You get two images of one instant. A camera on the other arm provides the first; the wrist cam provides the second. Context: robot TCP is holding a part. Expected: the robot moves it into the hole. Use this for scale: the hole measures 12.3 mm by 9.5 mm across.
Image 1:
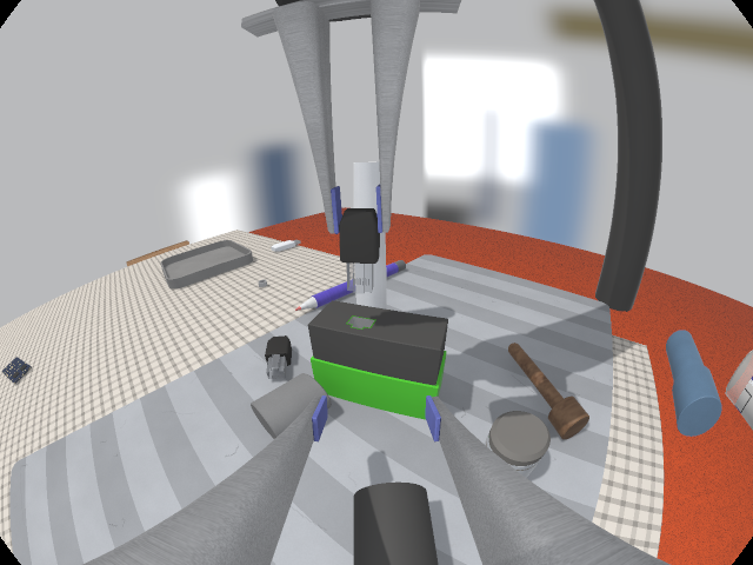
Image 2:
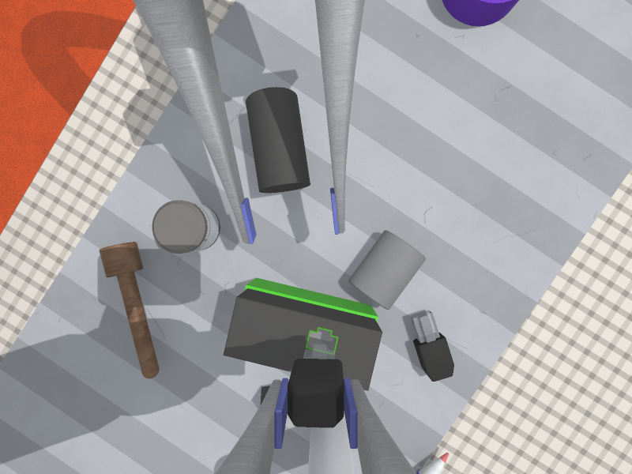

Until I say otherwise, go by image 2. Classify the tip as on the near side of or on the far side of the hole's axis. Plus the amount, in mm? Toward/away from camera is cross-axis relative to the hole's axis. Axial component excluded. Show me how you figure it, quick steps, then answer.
Image 2: tip at (319, 357), hole at (322, 342)
Image 1: tip at (360, 288), hole at (361, 321)
Let g be the gap along the axis, d the offset away from image 2's camera, and s the offset to the right in image 2
s ≈ -0.7 mm
In image 2 it looks 5.8 mm out along the axis: 0.32 g + 0.95 d + 0.01 s = 5.8
In image 1 it looks 15.7 mm out along the axis: 0.84 g + 0.53 d + 0.11 s = 15.7
Solving: g = 19.0 mm, d = -0.3 mm
So: Near side, 0.3 mm

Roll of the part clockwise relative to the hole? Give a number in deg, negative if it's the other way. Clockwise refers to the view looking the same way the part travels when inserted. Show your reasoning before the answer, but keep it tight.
Across its tip, its midline runs from (305, 357) to (334, 358)
Matched to the hole, that would run from (305, 354) to (334, 361)
So it's rolled about 13° counterclockwise
So: -13

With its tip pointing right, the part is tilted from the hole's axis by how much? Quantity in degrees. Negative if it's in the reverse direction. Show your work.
Tip at (319, 357)
30 mm back along its center line: (315, 397)
If it were straight, that would be at (318, 395)
The difference has a component of 2.6 px left
At about 3.29 px/mm, that's 2.6 / 3.29 = 0.8 mm
Its back end leans asin(0.8 / 30) = 2° that way, so its tip points right
So: 2

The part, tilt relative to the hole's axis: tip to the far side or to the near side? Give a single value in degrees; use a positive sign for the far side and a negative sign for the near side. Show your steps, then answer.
If it were straight, the part would be seen about 21° from end-on
It's seen about 22° from end-on
Its back end leans 22 - 21 = 1° to the far side, so its tip points to the near side
So: -1
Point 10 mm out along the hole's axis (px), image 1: (360, 304)
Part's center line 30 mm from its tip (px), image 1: (360, 227)
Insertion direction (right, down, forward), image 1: [0.02, 0.91, 0.42]
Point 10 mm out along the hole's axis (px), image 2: (321, 350)
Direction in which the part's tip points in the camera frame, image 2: [0.05, -0.04, 1.00]
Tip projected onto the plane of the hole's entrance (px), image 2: (320, 341)
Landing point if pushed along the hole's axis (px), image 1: (362, 322)
